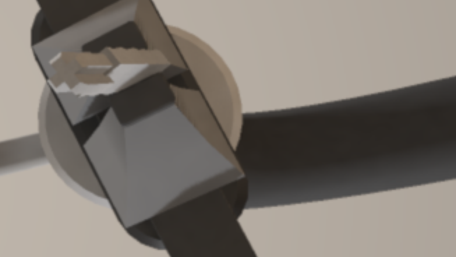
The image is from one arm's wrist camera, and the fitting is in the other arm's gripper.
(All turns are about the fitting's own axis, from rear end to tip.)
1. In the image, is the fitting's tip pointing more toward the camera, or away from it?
toward

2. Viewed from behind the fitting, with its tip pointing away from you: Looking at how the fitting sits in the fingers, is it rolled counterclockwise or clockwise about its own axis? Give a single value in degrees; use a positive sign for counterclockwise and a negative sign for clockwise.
-10

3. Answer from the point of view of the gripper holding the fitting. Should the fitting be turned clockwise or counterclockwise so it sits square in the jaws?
counterclockwise

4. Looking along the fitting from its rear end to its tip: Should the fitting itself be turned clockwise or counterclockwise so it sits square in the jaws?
counterclockwise

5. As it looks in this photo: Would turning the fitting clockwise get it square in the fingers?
yes
